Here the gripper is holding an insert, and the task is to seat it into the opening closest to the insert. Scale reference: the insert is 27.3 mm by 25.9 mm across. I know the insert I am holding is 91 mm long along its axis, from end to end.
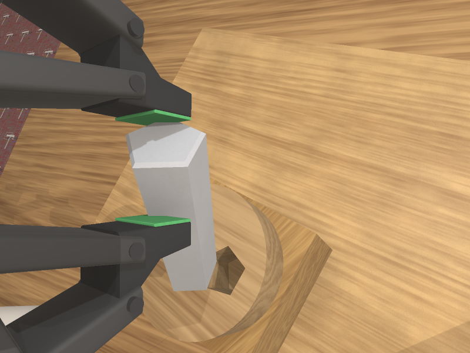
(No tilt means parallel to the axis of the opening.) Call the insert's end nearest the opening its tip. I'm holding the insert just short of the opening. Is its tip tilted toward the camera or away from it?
Away from the camera.

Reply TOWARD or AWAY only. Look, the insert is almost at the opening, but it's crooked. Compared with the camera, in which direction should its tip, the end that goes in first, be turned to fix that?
TOWARD

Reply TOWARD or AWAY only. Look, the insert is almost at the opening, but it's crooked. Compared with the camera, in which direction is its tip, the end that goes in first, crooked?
AWAY

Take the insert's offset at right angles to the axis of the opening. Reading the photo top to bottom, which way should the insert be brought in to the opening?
Toward the top

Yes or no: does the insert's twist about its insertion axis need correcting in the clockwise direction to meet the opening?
Yes

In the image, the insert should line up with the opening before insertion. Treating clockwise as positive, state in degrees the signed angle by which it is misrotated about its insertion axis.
-22°

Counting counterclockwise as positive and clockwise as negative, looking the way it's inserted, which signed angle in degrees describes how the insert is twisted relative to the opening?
22°

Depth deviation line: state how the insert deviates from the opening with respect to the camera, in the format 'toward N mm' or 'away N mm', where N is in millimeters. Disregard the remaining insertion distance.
toward 1 mm

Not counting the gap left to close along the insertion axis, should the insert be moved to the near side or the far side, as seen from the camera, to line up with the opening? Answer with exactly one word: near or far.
far

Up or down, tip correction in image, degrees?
Up 26°

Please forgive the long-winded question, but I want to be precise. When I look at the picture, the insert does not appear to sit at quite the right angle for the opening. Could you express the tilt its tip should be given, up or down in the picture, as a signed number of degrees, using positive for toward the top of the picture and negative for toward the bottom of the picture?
+26°
